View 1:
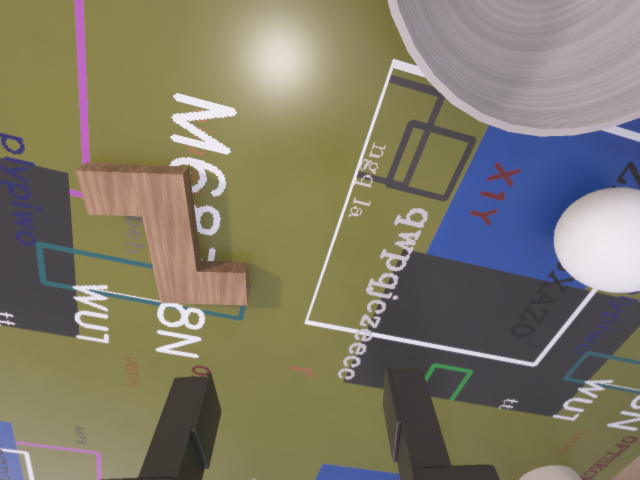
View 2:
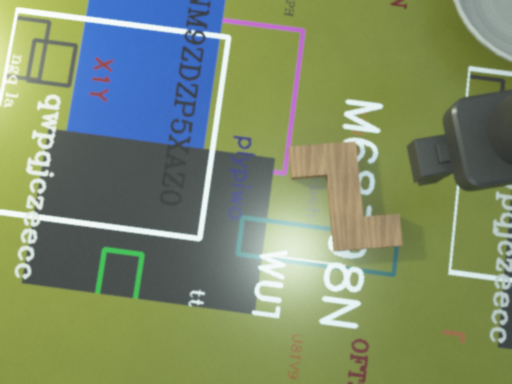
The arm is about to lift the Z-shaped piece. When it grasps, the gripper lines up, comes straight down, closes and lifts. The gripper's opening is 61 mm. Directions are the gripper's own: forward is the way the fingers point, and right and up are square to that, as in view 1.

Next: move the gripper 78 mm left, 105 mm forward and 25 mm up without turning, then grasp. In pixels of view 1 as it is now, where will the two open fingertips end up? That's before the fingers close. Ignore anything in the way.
(110, 209) and (218, 205)

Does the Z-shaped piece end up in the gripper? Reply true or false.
false

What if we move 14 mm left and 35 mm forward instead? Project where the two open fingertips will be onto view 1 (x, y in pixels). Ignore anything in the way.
(201, 326) and (339, 320)

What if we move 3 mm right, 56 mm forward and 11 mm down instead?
(249, 311) and (371, 307)

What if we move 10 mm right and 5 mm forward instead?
(246, 380) and (408, 373)
